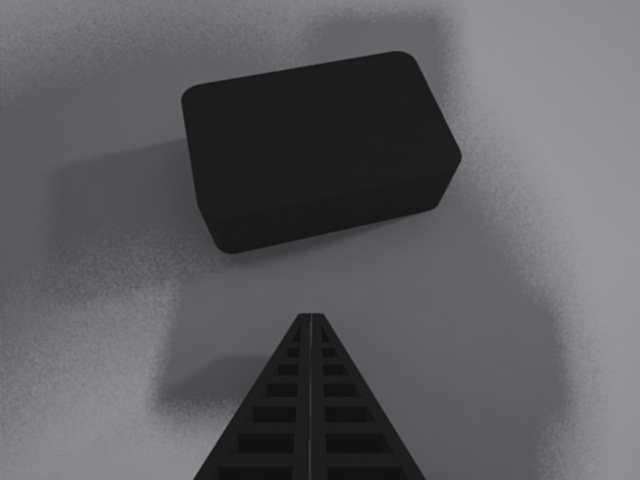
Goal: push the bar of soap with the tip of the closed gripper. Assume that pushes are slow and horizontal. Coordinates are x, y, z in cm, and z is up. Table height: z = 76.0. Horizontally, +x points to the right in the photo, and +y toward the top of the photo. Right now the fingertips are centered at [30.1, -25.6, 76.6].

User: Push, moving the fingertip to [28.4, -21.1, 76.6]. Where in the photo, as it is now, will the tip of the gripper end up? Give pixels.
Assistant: [259, 203]

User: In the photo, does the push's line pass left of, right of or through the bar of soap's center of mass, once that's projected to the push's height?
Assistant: Left of it

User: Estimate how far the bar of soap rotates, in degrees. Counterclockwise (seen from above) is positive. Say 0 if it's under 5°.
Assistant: -18
